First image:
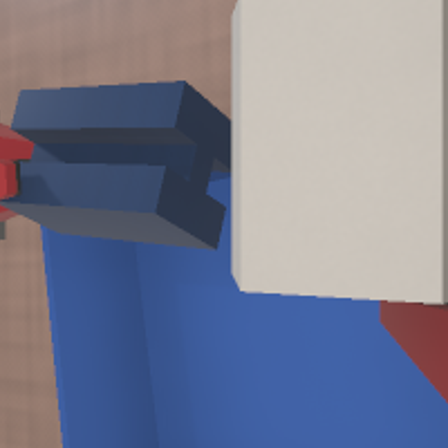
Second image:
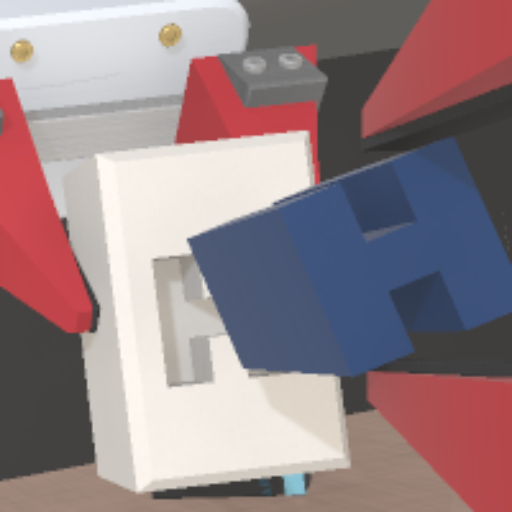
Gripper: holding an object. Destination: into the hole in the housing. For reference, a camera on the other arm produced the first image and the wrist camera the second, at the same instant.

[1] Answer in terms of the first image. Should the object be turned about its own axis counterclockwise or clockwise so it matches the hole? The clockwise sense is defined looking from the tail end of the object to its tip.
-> Clockwise
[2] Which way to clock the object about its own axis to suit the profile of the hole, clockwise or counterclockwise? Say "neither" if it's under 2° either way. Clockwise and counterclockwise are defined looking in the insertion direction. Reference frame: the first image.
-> Clockwise
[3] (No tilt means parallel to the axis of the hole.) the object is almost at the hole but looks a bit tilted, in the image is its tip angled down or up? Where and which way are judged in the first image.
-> its tip is angled down.
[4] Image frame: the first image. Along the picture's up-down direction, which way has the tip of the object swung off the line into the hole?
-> Downward
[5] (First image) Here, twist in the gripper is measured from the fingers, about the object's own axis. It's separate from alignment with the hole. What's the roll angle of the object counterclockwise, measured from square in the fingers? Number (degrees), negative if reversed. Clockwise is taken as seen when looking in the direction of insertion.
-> 22
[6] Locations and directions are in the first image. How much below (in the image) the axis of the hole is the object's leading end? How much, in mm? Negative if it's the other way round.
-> 2.0
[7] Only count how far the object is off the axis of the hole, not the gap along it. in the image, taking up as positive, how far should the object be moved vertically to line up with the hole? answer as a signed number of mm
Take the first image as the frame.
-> +2.0 mm
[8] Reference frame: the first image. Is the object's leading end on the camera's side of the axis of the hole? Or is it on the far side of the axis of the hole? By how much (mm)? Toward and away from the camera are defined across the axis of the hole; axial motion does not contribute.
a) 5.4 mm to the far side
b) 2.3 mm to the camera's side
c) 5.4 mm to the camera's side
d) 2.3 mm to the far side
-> c
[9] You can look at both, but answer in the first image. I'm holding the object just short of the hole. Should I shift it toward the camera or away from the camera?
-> I should shift it away from the camera.
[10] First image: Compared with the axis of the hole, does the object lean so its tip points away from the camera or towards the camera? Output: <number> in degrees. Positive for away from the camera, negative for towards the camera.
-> 0
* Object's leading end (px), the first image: (201, 169)
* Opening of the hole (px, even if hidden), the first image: (316, 149)
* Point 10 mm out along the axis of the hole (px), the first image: (251, 153)
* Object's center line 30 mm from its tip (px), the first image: (53, 164)
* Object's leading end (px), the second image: (281, 276)
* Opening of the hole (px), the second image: (223, 315)
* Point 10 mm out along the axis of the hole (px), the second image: (251, 313)
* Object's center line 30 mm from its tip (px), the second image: (388, 258)
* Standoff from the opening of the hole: 15.8 mm
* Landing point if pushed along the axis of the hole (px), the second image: (233, 283)
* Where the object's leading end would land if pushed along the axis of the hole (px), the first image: (302, 163)
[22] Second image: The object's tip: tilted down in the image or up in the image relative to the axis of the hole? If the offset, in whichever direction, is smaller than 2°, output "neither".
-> neither
